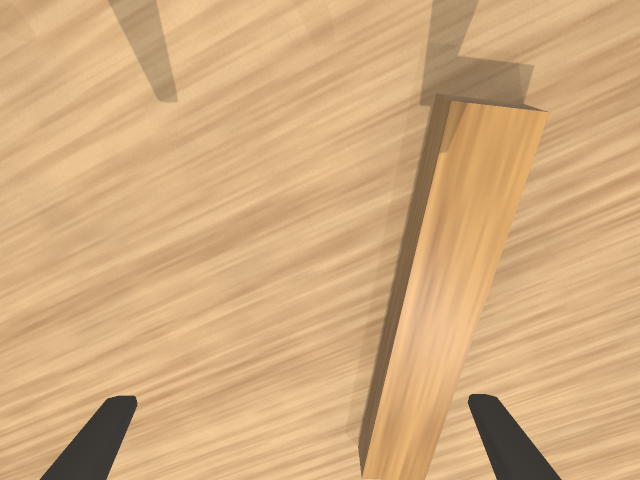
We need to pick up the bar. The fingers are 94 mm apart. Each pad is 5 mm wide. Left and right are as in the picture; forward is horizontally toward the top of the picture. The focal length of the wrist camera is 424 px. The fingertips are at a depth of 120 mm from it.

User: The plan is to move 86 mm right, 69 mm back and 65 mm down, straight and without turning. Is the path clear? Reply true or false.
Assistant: true

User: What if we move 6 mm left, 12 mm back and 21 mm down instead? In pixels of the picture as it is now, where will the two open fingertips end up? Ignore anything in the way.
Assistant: (148, 378) and (424, 377)

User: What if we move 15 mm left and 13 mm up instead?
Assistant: (59, 442) and (429, 440)

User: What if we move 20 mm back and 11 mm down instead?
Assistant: (161, 419) and (447, 417)

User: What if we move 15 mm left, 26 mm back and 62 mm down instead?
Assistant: (165, 333) and (379, 333)
